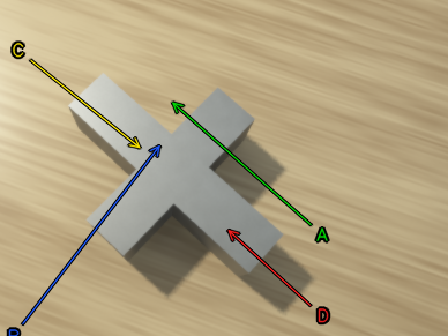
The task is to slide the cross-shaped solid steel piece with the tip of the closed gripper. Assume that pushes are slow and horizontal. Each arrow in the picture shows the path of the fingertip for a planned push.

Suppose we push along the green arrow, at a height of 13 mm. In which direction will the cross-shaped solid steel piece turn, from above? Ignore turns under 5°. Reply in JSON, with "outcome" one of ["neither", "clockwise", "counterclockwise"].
{"outcome": "counterclockwise"}
